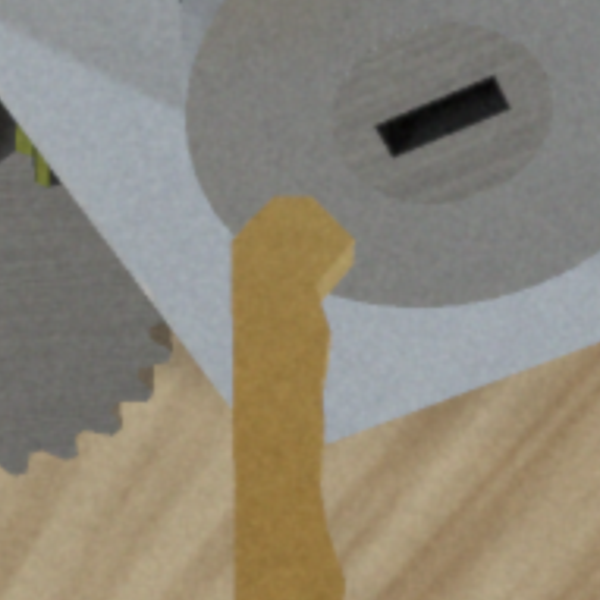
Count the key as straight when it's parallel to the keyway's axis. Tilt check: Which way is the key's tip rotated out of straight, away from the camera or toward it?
The tip is rotated 7° toward the camera.
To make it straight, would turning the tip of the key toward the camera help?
No
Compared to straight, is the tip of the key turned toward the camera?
Yes
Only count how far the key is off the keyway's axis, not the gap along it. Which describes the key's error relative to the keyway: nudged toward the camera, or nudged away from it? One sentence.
It's nudged toward the camera.
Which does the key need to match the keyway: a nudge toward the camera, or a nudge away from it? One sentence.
It needs a nudge away from the camera.
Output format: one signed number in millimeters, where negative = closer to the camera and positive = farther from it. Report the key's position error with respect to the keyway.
-2
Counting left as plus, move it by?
-9 mm
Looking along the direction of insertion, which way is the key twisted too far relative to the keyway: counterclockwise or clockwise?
clockwise
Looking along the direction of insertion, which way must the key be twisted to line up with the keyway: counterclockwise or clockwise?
counterclockwise
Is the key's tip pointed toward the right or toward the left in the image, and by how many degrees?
Toward the right, 2°
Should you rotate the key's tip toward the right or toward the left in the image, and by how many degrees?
Toward the left, 2°
